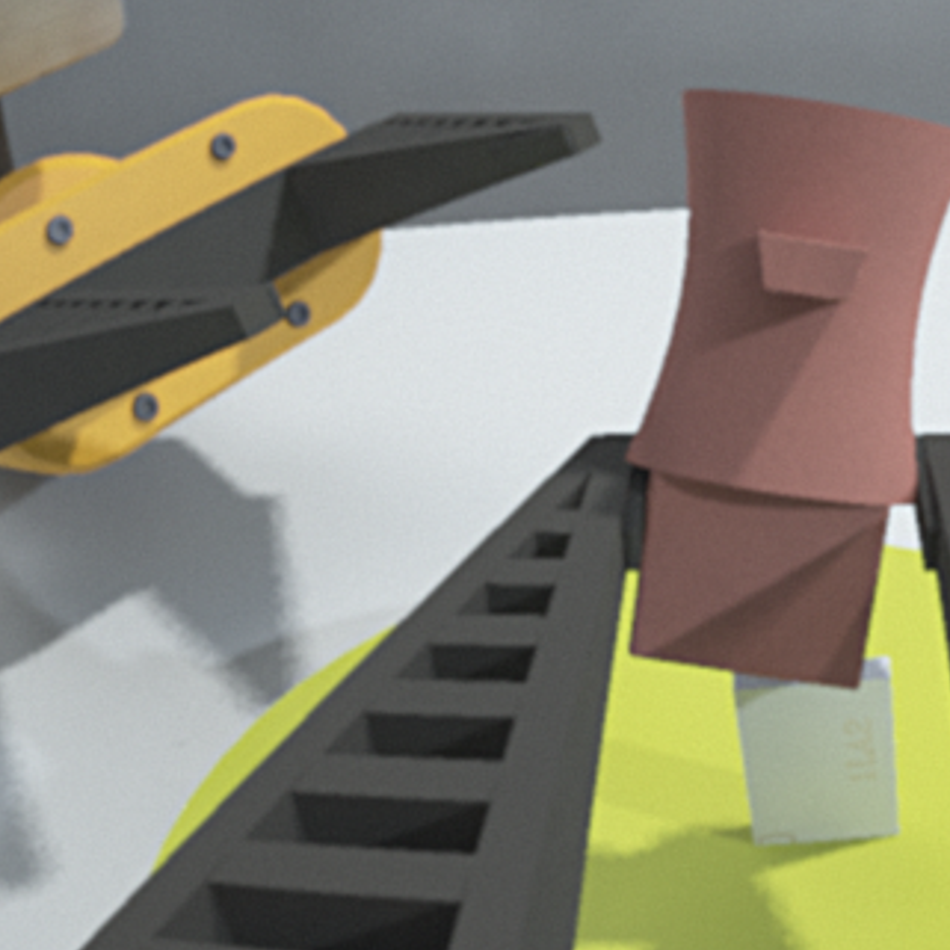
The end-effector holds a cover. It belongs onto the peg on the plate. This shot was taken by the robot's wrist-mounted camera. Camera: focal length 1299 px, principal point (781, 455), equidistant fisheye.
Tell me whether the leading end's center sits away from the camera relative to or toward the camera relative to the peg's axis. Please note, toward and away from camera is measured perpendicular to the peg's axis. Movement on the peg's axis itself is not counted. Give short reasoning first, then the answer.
Leading end at (744, 661), peg at (811, 673)
Gap along the axis ≈ 5.6 mm
Pushed straight on, it lands at (750, 710)
Its miss has a component of 29.2 px toward the camera
Scale that way ≈ 6.56 px/mm
Offset = 29.2 / 6.56 = 4.5 mm
Answer: toward
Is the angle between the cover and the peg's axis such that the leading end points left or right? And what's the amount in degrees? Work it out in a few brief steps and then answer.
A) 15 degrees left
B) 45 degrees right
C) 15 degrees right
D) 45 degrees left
Leading end at (744, 661)
30 mm back along its center line: (796, 324)
If it were straight, that would be at (703, 348)
The difference has a component of 96.7 px right
At about 12.29 px/mm, that's 96.7 / 12.29 = 7.9 mm
Its rear end leans asin(7.9 / 30) = 15° that way, so its leading end points left
Answer: A
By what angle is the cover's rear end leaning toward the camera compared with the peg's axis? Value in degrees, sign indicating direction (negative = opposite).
-20
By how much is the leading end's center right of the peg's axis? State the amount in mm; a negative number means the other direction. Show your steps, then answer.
Leading end at (744, 661), peg at (811, 673)
Gap along the axis ≈ 5.6 mm
Pushed straight on, it lands at (750, 710)
Its miss has a component of 64.3 px left
Scale that way ≈ 10.83 px/mm
Offset = 64.3 / 10.83 = 5.9 mm
Answer: -5.9
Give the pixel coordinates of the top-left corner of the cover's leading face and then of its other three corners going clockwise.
(635, 630), (853, 663), (860, 692), (625, 657)
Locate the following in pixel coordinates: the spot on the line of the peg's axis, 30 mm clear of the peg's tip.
(781, 381)
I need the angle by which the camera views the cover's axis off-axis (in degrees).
74 degrees
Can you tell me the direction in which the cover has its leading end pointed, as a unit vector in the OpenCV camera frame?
[-0.15, 0.98, 0.12]
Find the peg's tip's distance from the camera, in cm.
12.2 cm
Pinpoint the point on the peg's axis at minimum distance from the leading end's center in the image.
(806, 625)
